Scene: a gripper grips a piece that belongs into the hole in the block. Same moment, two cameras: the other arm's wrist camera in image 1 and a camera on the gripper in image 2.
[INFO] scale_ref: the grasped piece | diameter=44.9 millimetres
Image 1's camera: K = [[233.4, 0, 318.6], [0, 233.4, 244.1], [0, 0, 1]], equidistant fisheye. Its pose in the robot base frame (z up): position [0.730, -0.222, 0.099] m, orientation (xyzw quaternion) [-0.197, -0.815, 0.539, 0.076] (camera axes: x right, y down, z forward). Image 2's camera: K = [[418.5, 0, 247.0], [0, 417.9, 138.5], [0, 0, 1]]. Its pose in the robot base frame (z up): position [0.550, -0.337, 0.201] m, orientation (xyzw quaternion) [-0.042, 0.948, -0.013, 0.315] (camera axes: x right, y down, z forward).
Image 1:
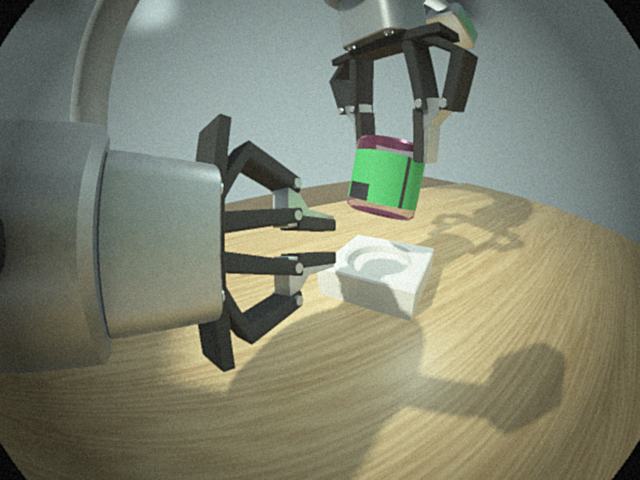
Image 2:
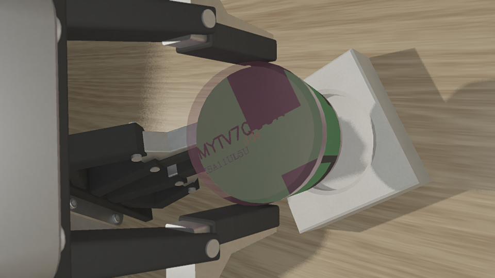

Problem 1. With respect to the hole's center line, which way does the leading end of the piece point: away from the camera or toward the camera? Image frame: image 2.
Away
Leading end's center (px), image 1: [379, 212]
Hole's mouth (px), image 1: [379, 256]
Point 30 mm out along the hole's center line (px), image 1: [380, 215]
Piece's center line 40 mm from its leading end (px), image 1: [391, 152]
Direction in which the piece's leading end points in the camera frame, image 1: [-0.16, 0.94, 0.29]
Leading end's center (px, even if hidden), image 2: [287, 138]
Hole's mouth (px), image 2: [323, 141]
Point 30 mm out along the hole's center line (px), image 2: [291, 138]
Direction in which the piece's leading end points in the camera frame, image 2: [0.35, 0.04, 0.94]
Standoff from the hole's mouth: 32.5 mm
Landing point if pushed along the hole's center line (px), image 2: [323, 141]
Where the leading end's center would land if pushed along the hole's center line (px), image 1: [379, 256]
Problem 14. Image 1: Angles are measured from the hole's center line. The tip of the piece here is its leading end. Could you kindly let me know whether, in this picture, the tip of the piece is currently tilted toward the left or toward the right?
The tip is tilted toward the left.
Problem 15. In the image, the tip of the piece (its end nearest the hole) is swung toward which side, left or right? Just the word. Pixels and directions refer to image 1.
left
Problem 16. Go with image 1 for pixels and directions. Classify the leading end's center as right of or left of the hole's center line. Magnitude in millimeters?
Left, 0.3 mm
